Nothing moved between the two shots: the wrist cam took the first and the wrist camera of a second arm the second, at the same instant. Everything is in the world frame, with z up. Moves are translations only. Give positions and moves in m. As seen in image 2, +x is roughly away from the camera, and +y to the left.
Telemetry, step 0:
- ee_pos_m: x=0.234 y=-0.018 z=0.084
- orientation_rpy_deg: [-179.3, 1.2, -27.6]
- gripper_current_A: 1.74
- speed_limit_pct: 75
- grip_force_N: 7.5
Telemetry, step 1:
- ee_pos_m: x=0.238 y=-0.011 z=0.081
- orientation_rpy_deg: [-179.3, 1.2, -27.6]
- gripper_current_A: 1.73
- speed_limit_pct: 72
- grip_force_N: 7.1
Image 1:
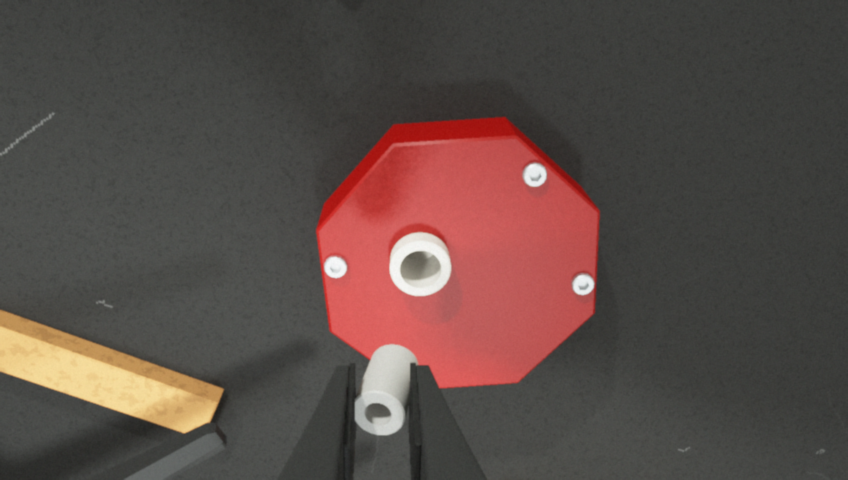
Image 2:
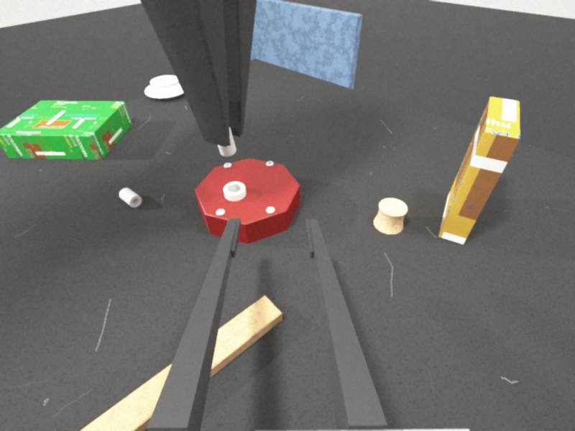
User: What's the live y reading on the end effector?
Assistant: -0.011
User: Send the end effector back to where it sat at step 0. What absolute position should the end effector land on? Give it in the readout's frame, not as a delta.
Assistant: x=0.234 y=-0.018 z=0.084
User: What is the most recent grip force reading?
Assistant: 7.1 N
